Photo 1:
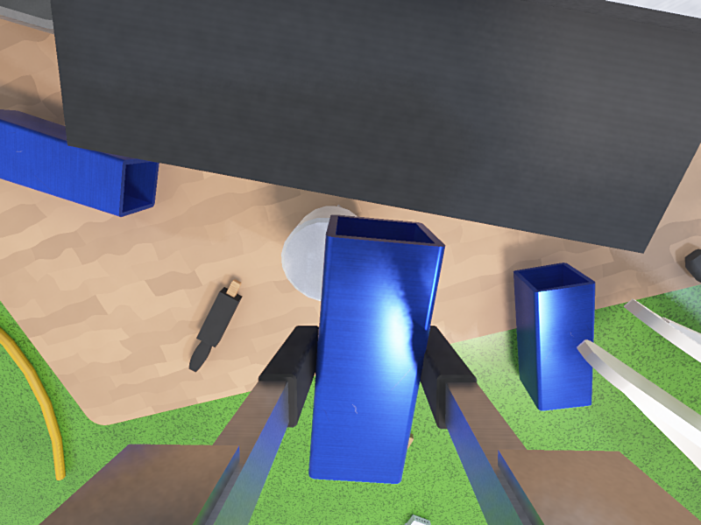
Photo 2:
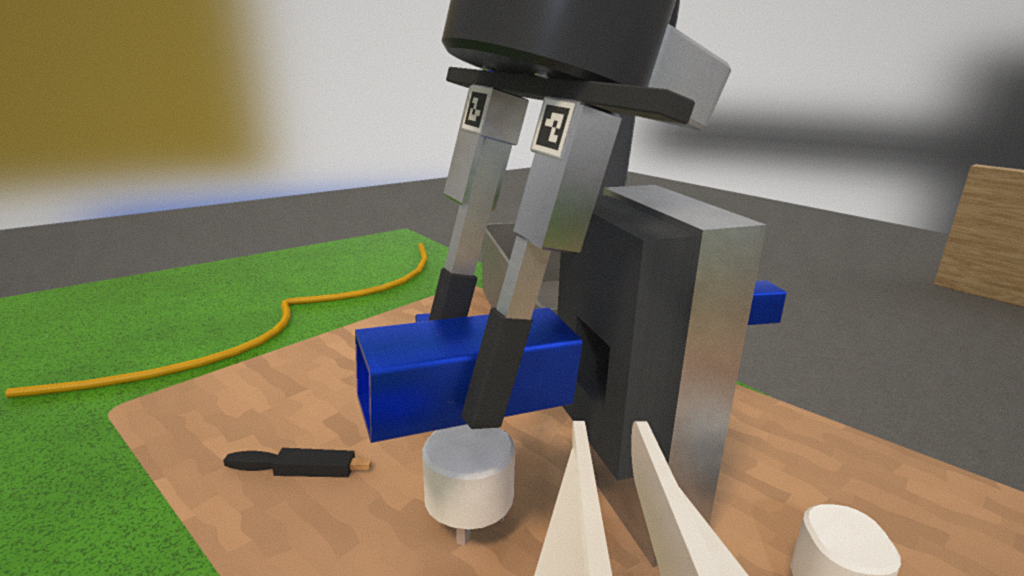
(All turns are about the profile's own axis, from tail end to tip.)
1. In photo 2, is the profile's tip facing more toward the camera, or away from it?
Away
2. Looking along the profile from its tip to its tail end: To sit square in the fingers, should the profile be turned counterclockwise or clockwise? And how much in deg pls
Clockwise, 3 degrees
